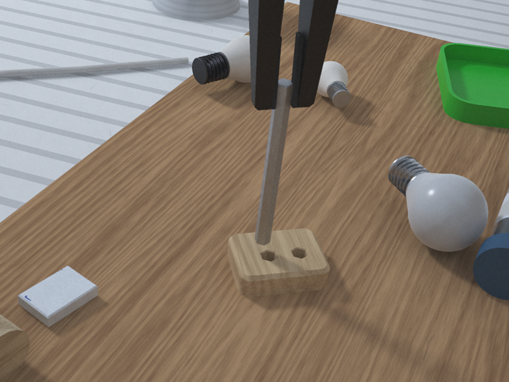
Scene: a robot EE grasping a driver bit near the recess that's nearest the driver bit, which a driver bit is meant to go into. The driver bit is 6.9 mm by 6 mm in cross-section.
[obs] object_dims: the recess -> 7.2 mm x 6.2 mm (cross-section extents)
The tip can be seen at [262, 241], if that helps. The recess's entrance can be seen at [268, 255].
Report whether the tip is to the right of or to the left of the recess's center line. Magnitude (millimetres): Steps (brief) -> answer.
Tip at [262, 241], recess at [268, 255]
Gap along the axis ≈ 5.5 mm
Pushed straight in, it lands at [261, 250]
Its miss has a component of 8.3 px to the left
Scale that way ≈ 2.32 px/mm
Offset = 8.3 / 2.32 = 3.6 mm
=> left, 3.6 mm

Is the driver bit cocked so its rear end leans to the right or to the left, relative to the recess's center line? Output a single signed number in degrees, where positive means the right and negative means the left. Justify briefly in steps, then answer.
Tip at [262, 241]
50 mm back along its center line: [276, 143]
If it were straight, that would be at [272, 141]
The difference has a component of 3.5 px to the right
At about 2.56 px/mm, that's 3.5 / 2.56 = 1.4 mm
Its rear end leans asin(1.4 / 50) = 2° that way, so its tip points to the left
=> +2

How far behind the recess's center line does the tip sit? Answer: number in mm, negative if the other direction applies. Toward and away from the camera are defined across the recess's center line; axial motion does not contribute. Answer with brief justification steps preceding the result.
Tip at [262, 241], recess at [268, 255]
Gap along the axis ≈ 5.5 mm
Pushed straight in, it lands at [261, 250]
Its miss has a component of 3.7 px away from the viewer
Scale that way ≈ 1.48 px/mm
Offset = 3.7 / 1.48 = 2.5 mm
=> +2.5

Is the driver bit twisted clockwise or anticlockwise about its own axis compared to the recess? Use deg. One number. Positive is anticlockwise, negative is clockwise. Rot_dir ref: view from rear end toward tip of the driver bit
+1

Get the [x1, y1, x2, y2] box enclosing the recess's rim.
[261, 250, 276, 260]

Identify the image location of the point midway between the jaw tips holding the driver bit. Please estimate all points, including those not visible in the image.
[282, 106]

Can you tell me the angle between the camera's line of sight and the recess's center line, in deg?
50 degrees

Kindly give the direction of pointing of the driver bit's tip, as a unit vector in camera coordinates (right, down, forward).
[-0.10, 0.80, 0.60]

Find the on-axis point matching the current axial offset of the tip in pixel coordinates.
[270, 245]
